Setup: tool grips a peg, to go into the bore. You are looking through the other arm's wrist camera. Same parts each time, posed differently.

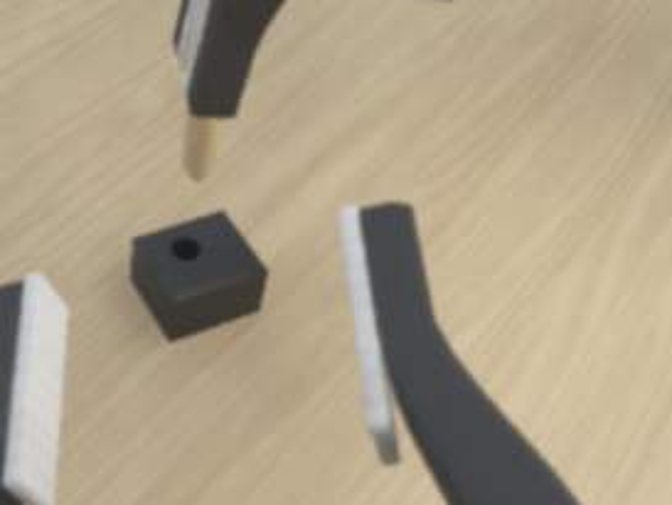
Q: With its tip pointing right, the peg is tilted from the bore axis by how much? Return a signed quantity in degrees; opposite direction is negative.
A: 1
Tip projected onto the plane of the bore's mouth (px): [186, 264]

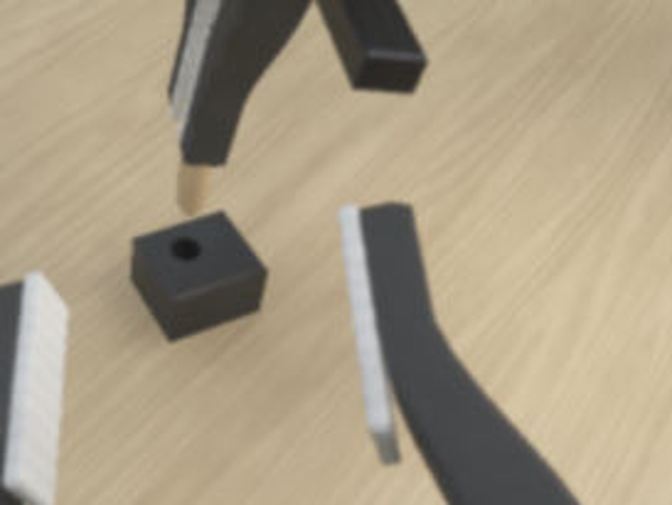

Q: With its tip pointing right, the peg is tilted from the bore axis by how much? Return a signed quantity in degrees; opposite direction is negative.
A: 0
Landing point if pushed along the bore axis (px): [185, 249]

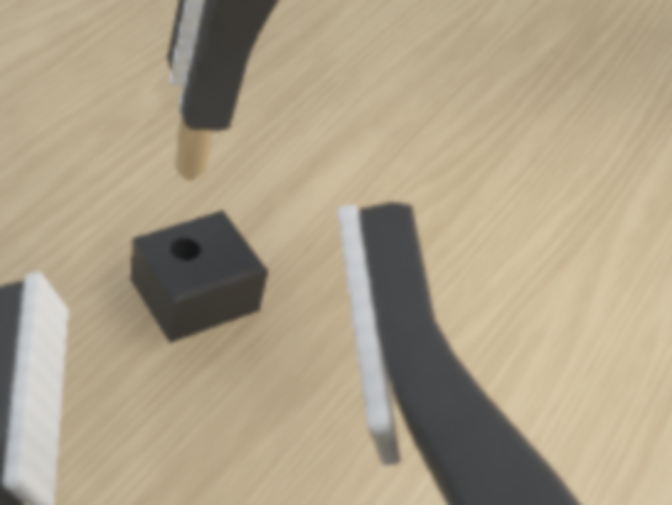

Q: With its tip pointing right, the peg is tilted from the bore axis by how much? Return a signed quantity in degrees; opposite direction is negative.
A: -1
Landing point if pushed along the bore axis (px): [180, 249]
